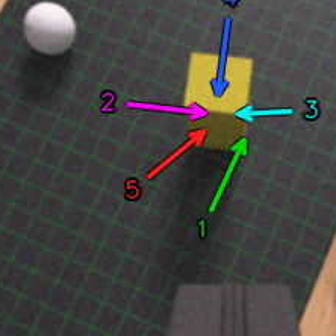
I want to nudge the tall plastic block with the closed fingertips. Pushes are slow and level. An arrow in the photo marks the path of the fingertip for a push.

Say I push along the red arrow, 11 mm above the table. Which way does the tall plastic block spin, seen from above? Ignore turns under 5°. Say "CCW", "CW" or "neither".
neither
